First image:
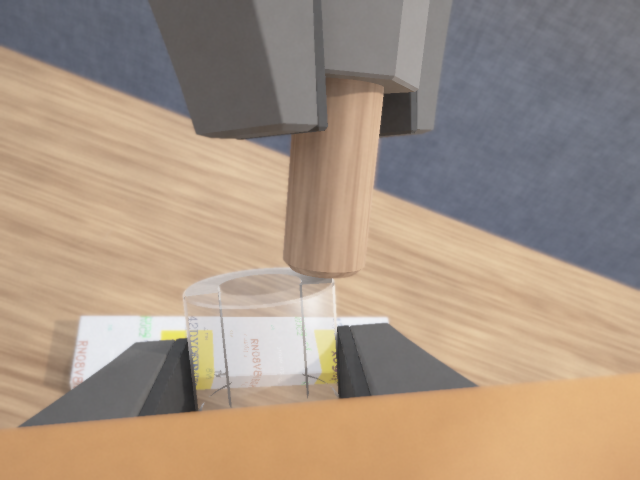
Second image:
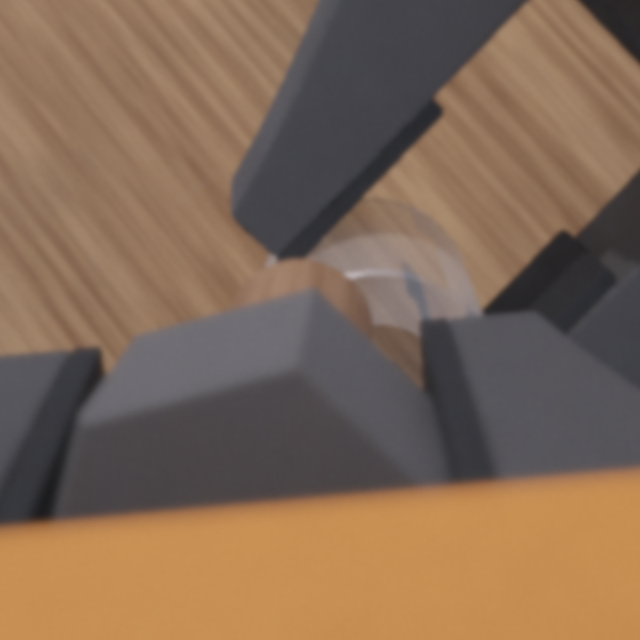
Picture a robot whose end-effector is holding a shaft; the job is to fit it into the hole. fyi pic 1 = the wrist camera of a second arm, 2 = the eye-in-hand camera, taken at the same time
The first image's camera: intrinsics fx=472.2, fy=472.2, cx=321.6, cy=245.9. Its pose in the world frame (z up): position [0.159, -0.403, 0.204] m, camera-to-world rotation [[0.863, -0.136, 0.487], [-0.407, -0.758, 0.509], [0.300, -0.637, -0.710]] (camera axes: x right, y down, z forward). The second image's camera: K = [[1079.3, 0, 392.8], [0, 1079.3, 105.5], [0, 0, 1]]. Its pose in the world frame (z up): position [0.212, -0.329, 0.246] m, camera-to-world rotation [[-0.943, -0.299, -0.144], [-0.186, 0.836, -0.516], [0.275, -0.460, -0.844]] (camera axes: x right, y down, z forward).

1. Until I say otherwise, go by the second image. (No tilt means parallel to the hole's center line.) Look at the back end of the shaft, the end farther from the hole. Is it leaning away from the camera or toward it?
Toward it
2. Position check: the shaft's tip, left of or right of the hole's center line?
Left
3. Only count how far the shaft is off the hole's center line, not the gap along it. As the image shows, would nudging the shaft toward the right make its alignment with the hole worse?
No
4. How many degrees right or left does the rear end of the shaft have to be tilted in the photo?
3° right.
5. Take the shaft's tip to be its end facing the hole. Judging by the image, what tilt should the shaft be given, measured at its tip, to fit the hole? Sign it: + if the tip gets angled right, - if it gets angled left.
-3°
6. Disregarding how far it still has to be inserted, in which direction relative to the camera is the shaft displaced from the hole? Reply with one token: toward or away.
toward
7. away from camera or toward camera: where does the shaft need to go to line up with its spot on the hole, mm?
away from camera, 8 mm
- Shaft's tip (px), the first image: (323, 269)
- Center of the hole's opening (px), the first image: (259, 283)
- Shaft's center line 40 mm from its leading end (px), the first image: (345, 19)
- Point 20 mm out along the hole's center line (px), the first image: (250, 166)
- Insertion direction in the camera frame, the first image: [0.06, 0.98, 0.17]
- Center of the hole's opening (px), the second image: (376, 389)
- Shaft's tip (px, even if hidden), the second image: (301, 325)
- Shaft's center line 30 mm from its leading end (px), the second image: (270, 454)
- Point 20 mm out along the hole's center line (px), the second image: (390, 504)
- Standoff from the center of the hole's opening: 2 mm
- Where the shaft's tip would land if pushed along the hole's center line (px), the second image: (301, 317)
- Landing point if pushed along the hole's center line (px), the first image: (323, 279)
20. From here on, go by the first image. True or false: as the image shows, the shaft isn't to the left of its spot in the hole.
True
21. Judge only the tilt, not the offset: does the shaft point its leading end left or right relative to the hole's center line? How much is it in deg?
Left, 8°
